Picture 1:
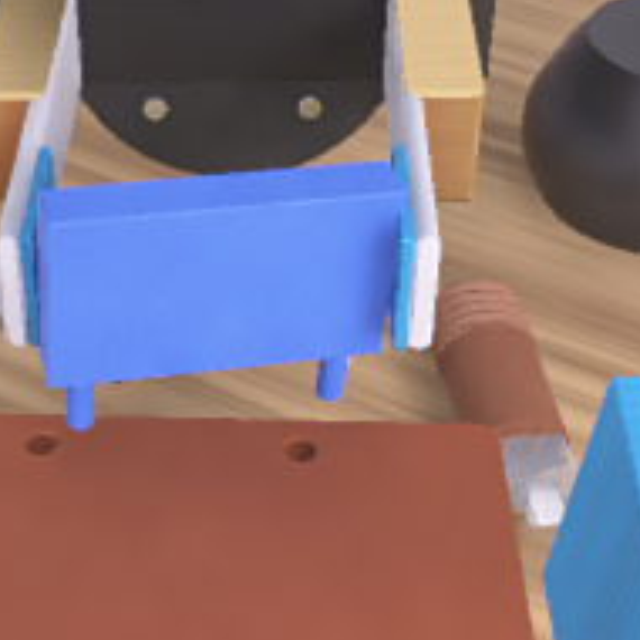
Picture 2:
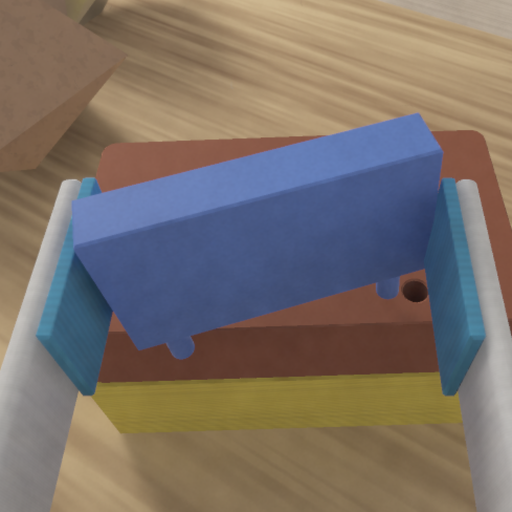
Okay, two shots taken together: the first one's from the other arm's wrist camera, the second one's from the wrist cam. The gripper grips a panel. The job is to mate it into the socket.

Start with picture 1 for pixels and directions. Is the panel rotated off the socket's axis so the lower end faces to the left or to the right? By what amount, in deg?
left, 3 deg
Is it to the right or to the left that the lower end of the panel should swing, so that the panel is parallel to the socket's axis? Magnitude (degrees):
right, 3 deg
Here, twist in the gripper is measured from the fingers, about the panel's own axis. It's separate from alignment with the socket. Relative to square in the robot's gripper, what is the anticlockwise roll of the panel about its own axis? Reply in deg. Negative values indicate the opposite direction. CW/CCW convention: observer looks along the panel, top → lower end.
16
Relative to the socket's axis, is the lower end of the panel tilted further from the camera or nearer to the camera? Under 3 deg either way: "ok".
ok
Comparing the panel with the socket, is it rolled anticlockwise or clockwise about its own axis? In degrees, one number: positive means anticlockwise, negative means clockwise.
15
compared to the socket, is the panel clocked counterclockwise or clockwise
counterclockwise
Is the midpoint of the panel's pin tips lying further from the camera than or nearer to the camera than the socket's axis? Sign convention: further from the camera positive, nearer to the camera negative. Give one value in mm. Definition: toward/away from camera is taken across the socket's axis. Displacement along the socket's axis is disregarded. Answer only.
7.8
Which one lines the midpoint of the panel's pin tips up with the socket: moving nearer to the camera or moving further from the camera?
nearer
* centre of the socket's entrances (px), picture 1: (170, 446)
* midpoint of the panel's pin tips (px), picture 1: (205, 408)
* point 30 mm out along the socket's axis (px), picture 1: (170, 309)
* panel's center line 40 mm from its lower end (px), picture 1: (220, 222)
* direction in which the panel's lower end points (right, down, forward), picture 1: [-0.03, 0.72, 0.69]
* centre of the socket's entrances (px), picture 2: (314, 293)
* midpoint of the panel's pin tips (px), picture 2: (287, 319)
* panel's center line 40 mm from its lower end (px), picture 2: (262, 199)
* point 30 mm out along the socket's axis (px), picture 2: (311, 210)
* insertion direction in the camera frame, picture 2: [0.03, 0.62, 0.78]
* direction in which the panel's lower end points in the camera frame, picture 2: [0.08, 0.62, 0.78]
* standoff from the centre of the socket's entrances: 2.4 mm
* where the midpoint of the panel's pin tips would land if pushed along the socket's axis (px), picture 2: (288, 325)
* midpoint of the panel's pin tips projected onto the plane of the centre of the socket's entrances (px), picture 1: (205, 418)
